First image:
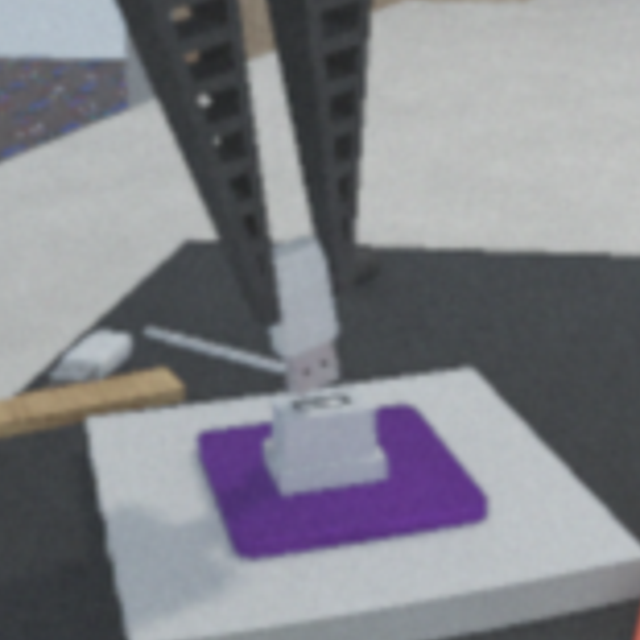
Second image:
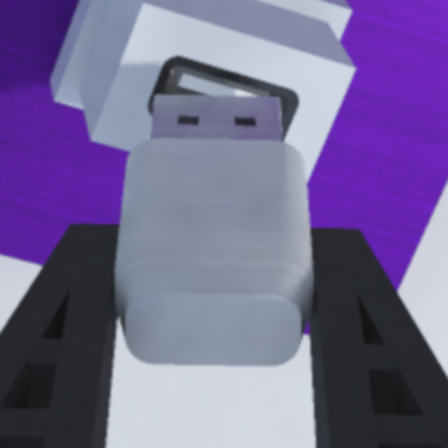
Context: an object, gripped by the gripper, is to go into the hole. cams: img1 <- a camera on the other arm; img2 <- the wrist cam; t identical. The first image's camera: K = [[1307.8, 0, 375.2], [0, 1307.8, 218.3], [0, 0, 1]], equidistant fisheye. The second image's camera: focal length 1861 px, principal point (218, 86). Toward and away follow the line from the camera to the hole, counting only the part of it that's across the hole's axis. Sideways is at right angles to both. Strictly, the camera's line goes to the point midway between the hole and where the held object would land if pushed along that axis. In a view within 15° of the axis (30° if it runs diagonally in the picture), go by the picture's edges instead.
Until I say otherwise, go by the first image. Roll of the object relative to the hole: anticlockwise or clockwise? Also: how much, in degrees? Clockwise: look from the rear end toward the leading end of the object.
anticlockwise, 20°

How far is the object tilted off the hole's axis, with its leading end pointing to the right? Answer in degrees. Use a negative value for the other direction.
7

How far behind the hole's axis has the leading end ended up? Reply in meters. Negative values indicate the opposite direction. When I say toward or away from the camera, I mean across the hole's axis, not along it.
0.000

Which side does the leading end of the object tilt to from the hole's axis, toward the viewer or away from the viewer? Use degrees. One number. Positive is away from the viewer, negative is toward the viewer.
7

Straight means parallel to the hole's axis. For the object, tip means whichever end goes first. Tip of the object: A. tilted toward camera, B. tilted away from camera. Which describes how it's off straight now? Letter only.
B

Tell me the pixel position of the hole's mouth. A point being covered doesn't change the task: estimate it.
(321, 402)

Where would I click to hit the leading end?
(313, 384)

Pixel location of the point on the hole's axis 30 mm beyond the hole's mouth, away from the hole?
(316, 287)

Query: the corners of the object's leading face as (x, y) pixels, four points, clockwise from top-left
(288, 391), (328, 372), (338, 378), (298, 397)

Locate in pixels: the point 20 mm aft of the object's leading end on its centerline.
(301, 313)

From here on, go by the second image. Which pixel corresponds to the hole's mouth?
(223, 104)

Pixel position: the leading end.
(216, 115)

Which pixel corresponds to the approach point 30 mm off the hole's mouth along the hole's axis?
(282, 244)

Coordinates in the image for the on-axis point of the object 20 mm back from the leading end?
(215, 218)

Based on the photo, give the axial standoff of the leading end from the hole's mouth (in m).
0.005 m

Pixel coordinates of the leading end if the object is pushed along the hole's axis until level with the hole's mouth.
(209, 95)

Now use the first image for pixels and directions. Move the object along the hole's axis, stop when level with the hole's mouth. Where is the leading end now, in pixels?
(314, 402)

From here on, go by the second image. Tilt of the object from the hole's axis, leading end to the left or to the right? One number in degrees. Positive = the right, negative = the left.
10
